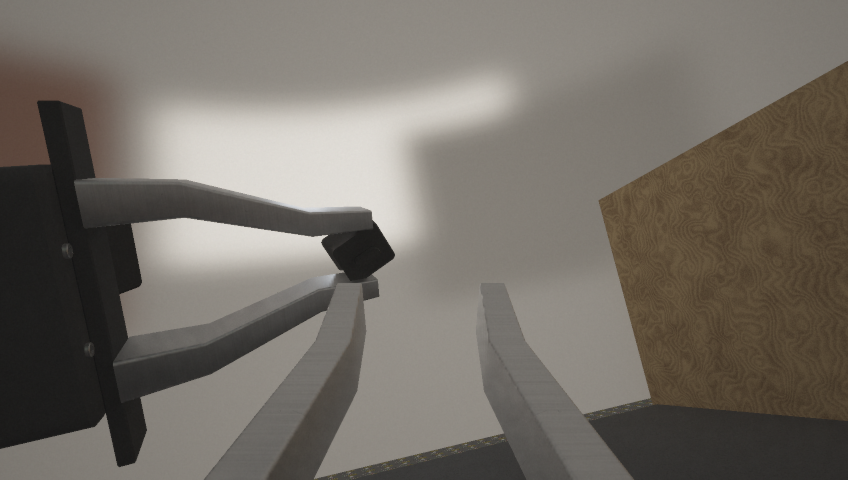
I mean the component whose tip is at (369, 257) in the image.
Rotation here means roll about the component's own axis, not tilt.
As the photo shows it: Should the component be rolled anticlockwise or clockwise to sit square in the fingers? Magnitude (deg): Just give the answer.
clockwise, 27°
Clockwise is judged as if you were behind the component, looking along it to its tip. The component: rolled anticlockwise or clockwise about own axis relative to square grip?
clockwise
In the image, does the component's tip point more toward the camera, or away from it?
toward
